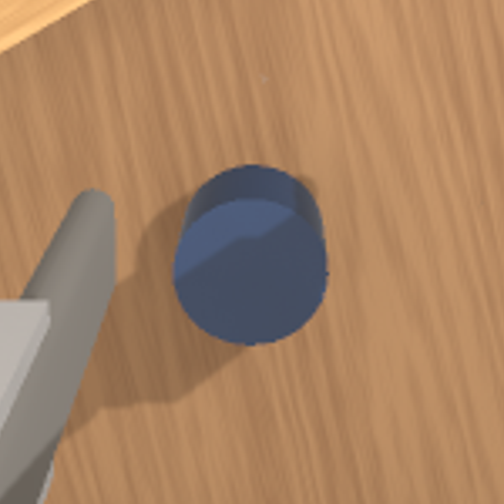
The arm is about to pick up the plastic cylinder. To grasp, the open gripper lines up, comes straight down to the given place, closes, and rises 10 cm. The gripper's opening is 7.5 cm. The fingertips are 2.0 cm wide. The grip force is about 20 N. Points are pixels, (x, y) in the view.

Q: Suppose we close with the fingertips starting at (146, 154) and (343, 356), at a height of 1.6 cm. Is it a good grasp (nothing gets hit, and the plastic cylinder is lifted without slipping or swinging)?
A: Yes
